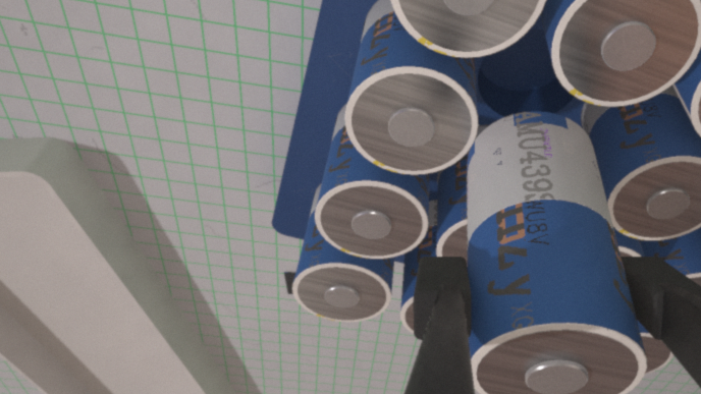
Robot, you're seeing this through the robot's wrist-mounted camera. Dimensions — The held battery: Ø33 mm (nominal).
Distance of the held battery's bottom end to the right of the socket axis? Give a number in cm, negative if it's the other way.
-0.4
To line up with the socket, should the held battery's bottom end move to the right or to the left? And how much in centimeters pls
right, 0.4 cm
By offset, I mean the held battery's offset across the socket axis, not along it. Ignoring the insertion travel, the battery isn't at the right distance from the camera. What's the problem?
It's too close to the camera.
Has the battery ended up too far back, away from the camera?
No
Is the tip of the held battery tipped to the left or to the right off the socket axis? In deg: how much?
right, 1 degree
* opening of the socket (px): (530, 78)
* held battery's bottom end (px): (529, 162)
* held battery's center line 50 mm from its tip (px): (549, 324)
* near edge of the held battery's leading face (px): (520, 111)
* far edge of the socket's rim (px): (537, 119)
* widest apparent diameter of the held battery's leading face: 126 px
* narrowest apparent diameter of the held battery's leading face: 94 px
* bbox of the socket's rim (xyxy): [477, 29, 583, 120]
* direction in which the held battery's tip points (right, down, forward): [0.03, -0.70, 0.71]
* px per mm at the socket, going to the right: 3.2
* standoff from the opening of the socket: 4.2 cm
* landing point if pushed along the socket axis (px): (516, 75)
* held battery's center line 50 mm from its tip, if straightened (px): (555, 324)
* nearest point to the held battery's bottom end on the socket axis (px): (546, 164)
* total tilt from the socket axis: 1 degree
